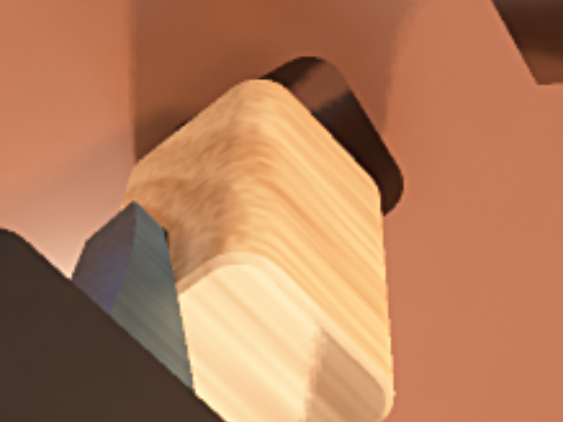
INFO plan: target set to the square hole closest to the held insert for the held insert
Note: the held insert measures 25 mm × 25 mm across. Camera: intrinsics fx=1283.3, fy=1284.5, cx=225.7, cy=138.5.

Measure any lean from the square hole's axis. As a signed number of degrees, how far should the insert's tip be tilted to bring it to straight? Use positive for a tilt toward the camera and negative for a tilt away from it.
-3°
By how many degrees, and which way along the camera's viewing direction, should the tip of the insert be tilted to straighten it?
3° away from the camera
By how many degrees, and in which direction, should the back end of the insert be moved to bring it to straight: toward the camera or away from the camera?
3°, toward the camera
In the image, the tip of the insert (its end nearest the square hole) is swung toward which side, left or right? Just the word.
right
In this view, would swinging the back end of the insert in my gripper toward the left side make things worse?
Yes
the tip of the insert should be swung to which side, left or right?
left
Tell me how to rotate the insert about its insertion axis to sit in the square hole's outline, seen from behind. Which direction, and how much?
Clockwise, 11 degrees
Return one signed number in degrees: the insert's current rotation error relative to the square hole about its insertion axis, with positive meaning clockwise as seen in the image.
-11
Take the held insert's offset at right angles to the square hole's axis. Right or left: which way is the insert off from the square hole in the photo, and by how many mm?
Left, 4.3 mm
